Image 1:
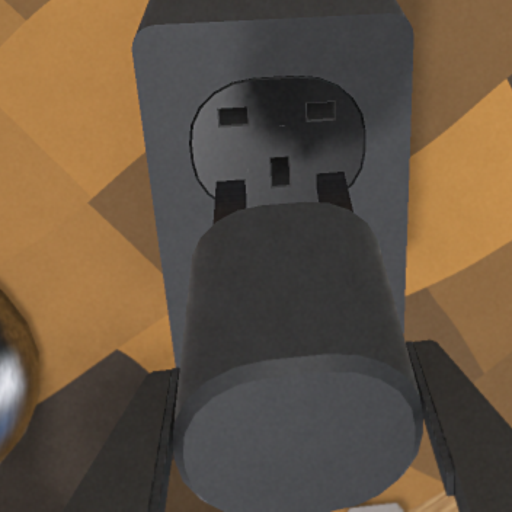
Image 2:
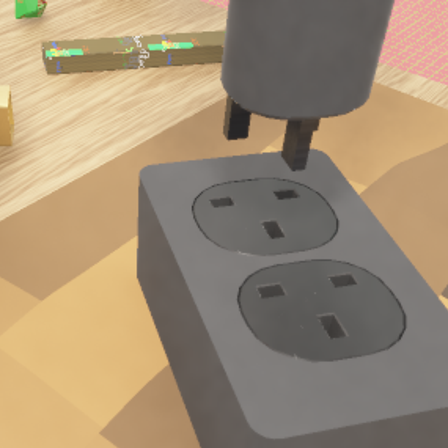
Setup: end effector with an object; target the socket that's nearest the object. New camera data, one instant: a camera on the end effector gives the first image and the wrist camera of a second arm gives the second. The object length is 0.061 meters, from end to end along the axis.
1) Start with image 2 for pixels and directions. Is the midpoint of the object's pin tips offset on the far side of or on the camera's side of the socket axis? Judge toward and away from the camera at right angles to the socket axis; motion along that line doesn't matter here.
camera's side
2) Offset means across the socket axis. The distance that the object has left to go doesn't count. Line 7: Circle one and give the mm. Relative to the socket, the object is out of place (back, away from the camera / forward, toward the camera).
Forward, toward the camera, 4.1 mm
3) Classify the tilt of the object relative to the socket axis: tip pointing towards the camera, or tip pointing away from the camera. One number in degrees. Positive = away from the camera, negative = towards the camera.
0
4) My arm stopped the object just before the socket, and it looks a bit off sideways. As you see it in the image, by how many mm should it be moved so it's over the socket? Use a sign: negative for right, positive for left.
+1.7 mm
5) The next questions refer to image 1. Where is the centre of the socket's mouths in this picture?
(279, 147)
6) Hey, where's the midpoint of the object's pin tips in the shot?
(283, 218)
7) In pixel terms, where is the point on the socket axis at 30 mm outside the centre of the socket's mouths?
(284, 214)
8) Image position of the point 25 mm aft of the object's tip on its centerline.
(289, 292)
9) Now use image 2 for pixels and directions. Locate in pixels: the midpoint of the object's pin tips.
(282, 150)
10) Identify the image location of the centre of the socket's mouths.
(264, 214)
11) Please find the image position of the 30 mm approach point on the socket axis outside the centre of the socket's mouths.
(280, 125)
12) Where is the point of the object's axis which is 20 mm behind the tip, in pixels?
(295, 81)
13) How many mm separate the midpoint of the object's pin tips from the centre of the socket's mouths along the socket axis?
25.0 mm
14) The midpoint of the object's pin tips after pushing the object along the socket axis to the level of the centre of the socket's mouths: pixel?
(269, 223)
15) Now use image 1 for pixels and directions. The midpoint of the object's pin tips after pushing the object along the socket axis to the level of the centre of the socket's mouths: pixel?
(278, 162)
